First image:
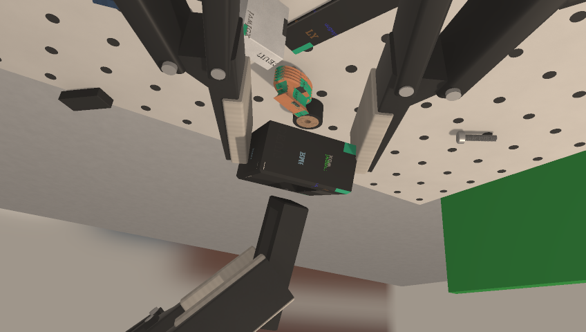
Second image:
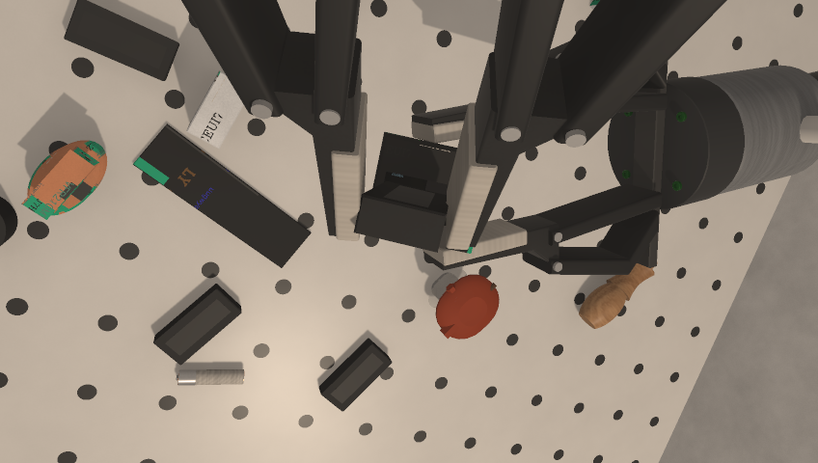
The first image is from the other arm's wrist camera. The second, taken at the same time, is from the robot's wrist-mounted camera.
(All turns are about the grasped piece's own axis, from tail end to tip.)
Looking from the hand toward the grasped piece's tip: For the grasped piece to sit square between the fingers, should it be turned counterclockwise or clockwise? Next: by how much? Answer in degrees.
counterclockwise, 8°

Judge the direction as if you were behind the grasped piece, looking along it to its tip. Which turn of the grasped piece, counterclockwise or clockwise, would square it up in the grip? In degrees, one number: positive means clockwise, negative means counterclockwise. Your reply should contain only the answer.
-8

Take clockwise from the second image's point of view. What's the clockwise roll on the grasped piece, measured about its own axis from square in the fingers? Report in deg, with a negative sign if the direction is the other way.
8
